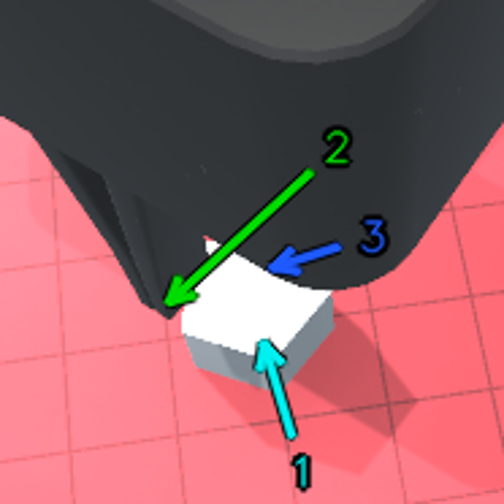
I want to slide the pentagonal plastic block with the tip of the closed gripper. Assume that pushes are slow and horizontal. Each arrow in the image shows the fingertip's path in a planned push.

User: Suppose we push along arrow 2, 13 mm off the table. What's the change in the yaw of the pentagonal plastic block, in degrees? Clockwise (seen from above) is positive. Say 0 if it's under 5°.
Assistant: -26
